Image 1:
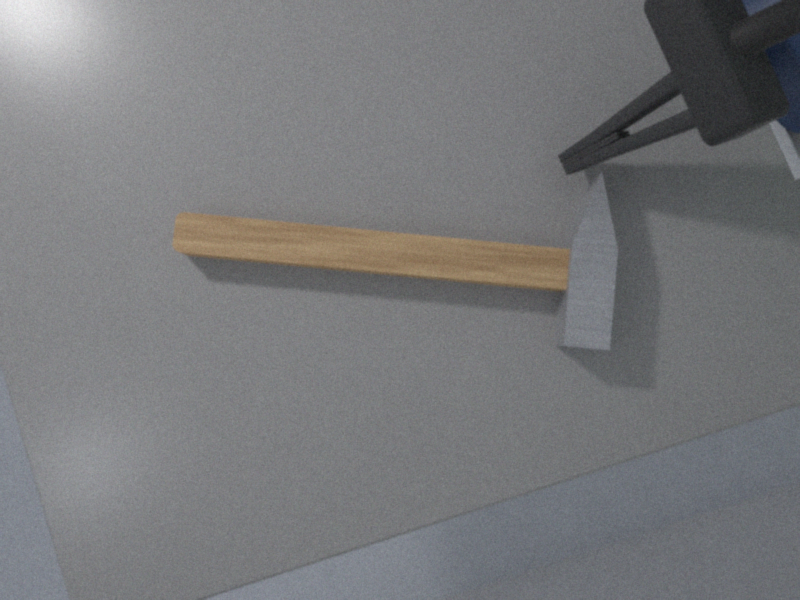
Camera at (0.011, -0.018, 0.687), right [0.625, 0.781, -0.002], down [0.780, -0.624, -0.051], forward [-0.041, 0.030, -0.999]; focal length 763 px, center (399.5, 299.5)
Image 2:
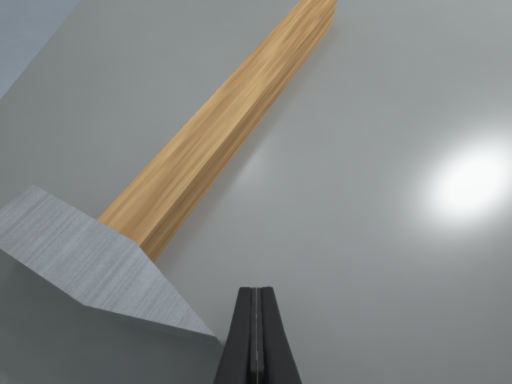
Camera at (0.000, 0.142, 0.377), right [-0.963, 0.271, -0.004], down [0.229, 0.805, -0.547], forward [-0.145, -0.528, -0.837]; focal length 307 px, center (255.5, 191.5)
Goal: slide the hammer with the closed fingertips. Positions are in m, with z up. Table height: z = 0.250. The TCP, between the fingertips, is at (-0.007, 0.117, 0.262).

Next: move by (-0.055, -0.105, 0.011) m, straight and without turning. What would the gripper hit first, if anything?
Nothing
